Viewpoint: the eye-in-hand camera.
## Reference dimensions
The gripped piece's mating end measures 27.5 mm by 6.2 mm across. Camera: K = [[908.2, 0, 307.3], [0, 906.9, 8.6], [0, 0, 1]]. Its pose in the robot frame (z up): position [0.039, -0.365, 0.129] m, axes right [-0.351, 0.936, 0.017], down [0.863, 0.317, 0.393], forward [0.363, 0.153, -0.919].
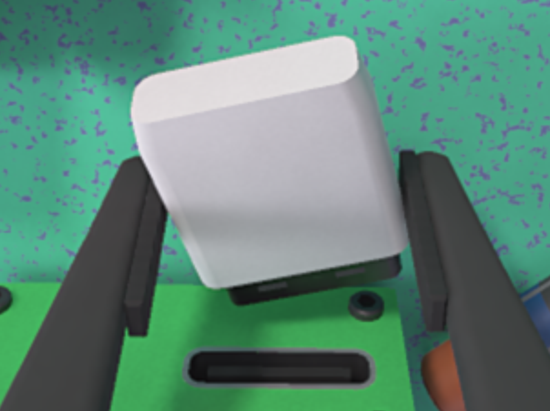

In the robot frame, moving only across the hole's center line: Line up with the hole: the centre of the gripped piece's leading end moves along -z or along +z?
+z
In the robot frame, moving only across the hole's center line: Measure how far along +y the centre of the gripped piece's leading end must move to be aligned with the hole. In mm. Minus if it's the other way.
-5.0
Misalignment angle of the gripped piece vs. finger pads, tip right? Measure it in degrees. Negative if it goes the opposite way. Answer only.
14
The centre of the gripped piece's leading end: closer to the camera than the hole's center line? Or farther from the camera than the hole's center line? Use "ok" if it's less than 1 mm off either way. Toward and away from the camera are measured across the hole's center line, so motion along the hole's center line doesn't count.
Farther
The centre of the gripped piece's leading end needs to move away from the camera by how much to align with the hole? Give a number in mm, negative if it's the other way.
-7.6
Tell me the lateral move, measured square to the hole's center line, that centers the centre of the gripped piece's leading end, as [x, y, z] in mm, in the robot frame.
[1.7, -5.0, 7.4]
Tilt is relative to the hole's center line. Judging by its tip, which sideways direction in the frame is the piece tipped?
Right
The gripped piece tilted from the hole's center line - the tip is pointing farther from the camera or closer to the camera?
Farther
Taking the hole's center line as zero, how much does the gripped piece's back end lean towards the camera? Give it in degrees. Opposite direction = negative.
14
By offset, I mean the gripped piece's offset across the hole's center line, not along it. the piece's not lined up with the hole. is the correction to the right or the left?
to the left
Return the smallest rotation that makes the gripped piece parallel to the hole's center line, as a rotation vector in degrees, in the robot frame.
[4, -12, -15]
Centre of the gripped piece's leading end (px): (315, 277)
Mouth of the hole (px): (279, 367)
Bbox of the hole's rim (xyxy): [188, 350, 370, 385]
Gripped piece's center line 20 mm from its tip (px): (284, 192)
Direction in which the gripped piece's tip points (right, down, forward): [0.23, 0.78, 0.58]
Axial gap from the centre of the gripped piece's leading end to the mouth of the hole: 11.3 mm
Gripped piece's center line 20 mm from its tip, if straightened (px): (320, 168)
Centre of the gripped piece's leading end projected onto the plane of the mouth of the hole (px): (312, 333)
